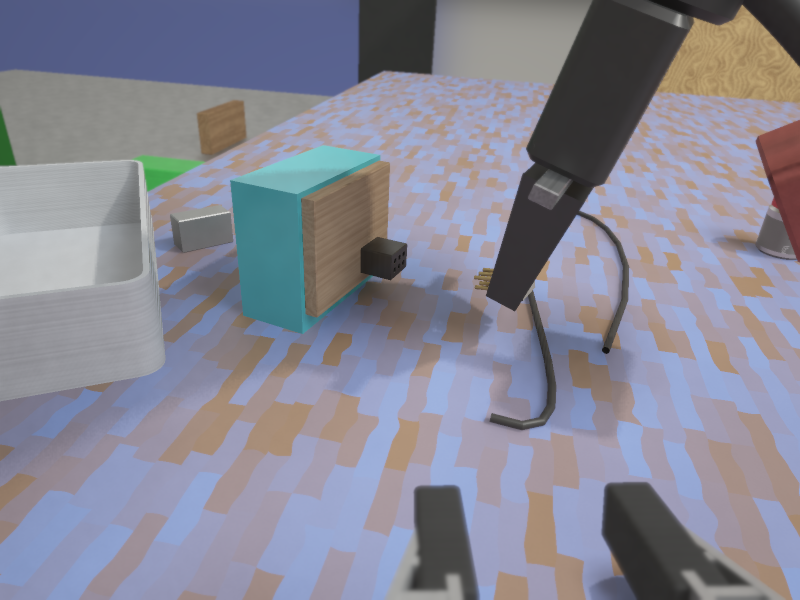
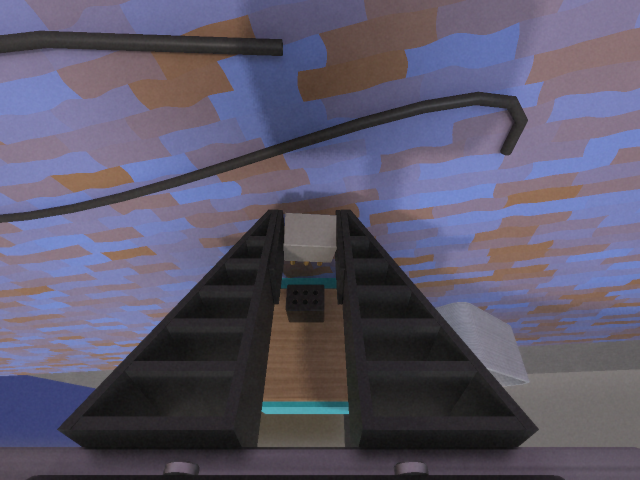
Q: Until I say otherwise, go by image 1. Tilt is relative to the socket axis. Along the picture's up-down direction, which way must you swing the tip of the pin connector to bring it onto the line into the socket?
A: Upward
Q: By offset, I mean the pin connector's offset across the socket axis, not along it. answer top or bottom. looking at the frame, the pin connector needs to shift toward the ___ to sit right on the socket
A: bottom
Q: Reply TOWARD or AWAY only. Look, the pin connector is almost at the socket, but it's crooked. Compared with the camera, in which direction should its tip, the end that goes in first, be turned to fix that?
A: TOWARD
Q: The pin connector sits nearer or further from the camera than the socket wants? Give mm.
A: Nearer, 3 mm.
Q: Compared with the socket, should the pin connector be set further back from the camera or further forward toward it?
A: Further back
